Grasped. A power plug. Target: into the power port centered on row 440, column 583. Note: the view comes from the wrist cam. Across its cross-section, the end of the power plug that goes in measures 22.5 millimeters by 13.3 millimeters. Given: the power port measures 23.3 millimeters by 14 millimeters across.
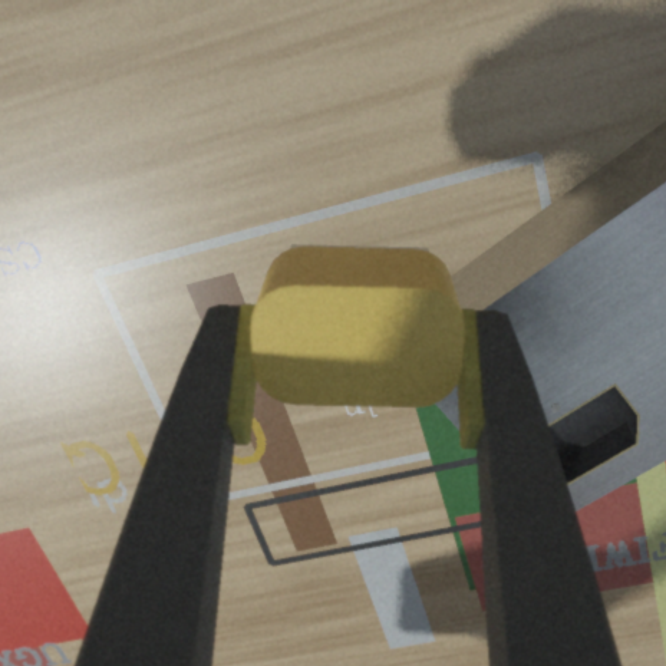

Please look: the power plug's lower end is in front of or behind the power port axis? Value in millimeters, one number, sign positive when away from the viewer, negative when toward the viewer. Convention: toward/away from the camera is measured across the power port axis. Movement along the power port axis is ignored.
-46
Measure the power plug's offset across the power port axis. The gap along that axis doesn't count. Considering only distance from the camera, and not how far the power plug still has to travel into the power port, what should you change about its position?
Move it farther from the camera
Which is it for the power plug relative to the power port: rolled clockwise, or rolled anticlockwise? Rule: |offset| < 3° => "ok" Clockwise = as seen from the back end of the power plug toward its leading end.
clockwise
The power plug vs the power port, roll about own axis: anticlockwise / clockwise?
clockwise
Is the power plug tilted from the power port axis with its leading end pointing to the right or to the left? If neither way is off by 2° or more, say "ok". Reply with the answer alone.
left
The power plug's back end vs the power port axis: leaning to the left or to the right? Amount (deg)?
4° right
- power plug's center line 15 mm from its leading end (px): [358, 318]
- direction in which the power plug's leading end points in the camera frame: [-0.01, -0.43, 0.90]
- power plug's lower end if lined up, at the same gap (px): [595, 475]
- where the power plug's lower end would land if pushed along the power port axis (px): [363, 260]
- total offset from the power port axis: 58 mm
